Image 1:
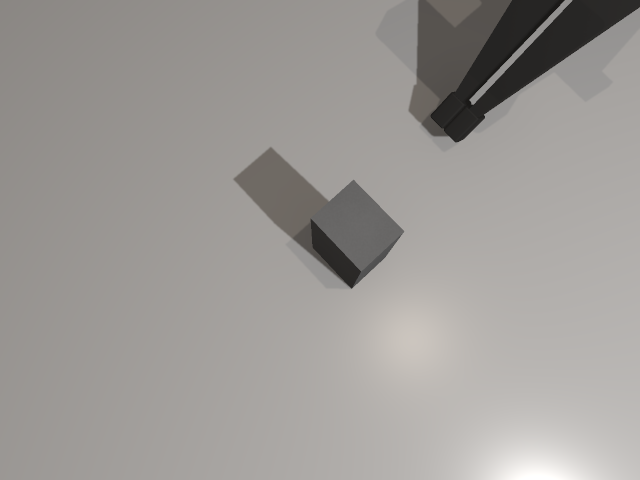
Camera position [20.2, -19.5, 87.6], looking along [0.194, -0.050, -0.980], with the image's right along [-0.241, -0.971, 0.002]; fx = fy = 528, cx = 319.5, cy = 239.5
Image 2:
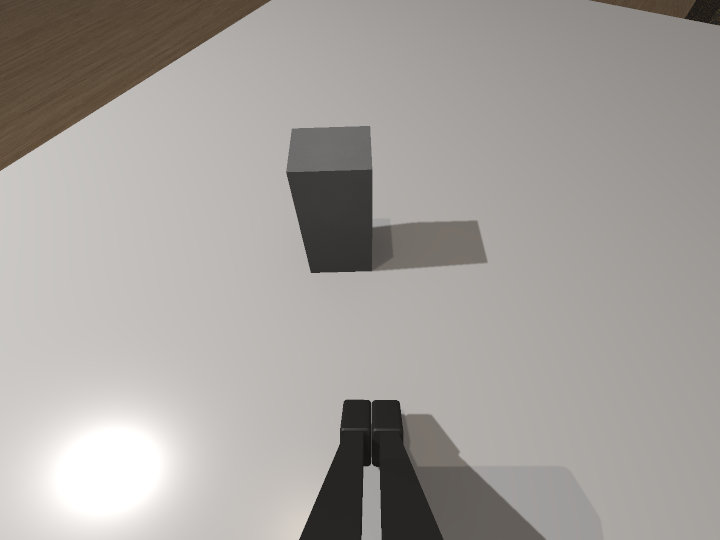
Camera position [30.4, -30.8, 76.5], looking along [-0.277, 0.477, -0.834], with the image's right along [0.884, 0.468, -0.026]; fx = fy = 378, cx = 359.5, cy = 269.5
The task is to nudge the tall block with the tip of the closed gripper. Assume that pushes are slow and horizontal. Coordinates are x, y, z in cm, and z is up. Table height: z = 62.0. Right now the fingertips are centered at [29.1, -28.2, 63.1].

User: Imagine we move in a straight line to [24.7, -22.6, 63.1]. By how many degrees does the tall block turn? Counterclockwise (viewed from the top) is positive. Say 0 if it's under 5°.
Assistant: 0

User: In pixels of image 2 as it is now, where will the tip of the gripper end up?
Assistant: [341, 248]

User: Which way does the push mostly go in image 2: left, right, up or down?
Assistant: up

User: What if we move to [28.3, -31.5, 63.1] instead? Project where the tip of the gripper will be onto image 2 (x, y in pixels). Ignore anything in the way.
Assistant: [300, 504]

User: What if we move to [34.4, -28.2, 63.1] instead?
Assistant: [529, 502]
